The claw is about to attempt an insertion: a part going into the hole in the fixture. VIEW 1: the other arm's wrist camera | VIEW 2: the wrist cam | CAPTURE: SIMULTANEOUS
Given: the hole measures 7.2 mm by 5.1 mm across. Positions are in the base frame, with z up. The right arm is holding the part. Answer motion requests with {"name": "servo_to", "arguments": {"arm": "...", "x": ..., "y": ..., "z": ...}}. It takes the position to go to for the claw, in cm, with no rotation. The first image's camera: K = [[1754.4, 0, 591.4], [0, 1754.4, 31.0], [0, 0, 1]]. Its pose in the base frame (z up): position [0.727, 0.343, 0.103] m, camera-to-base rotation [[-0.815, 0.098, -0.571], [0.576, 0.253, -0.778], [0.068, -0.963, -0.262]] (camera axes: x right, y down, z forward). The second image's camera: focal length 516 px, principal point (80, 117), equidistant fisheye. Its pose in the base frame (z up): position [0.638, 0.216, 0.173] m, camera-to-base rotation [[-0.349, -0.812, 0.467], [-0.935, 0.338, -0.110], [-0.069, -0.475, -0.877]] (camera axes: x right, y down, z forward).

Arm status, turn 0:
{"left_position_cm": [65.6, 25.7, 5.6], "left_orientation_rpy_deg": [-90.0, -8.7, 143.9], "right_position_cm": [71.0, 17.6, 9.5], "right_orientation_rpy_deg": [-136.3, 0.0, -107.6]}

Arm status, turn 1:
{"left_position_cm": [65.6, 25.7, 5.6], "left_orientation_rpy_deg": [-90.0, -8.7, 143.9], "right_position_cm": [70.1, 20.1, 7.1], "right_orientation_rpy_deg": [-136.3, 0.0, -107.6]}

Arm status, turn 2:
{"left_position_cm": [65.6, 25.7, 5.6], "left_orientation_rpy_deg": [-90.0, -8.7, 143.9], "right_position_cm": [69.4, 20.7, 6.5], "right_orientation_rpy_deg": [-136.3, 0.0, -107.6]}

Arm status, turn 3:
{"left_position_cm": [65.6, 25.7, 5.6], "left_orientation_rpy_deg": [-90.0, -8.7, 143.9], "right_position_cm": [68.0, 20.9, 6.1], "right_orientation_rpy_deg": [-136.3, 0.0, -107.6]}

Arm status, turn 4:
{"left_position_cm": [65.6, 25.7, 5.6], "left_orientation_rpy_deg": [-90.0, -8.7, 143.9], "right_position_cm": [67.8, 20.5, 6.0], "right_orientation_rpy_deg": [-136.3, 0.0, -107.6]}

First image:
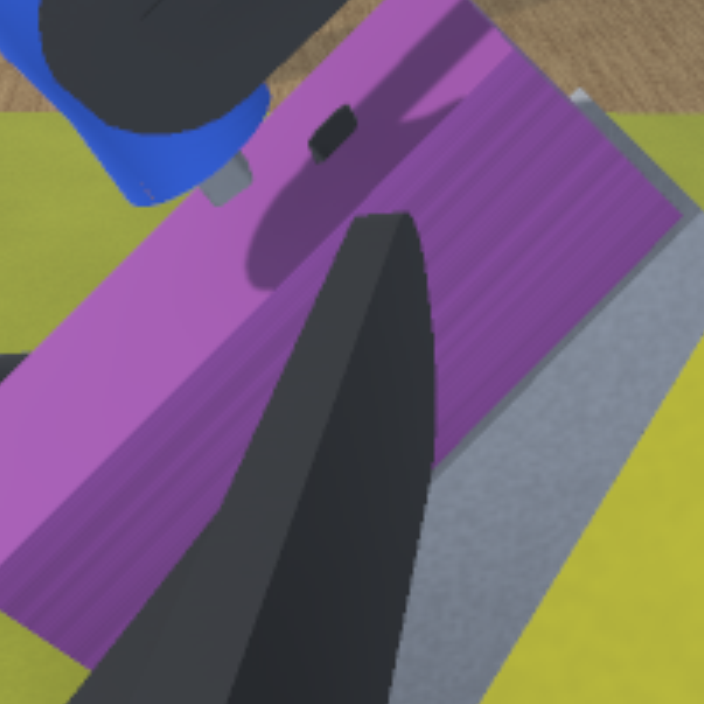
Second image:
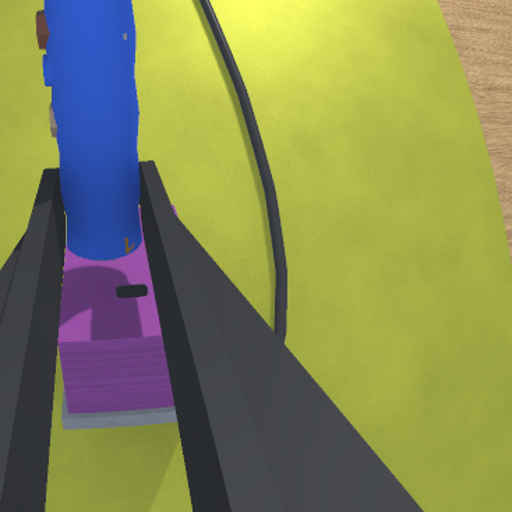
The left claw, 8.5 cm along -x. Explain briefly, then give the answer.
Now at [65.6, 25.7, 5.6]
Move by [-8.5, 0.0, 0.0]
x: 65.6 - 8.5 = 57.1
y: 25.7 + 0.0 = 25.7
z: 5.6 + 0.0 = 5.6
Answer: {"name": "servo_to", "arguments": {"arm": "left", "x": 57.1, "y": 25.7, "z": 5.6}}
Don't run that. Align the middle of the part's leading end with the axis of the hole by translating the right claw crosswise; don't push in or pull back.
{"name": "servo_to", "arguments": {"arm": "right", "x": 67.1, "y": 20.1, "z": 6.6}}
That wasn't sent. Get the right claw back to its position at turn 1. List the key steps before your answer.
Now at [67.8, 20.5, 6.0]
Move by [2.3, -0.4, 1.1]
x: 67.8 + 2.3 = 70.1
y: 20.5 - 0.4 = 20.1
z: 6.0 + 1.1 = 7.1
Answer: {"name": "servo_to", "arguments": {"arm": "right", "x": 70.1, "y": 20.1, "z": 7.1}}
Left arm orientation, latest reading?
[-90.0, -8.7, 143.9]
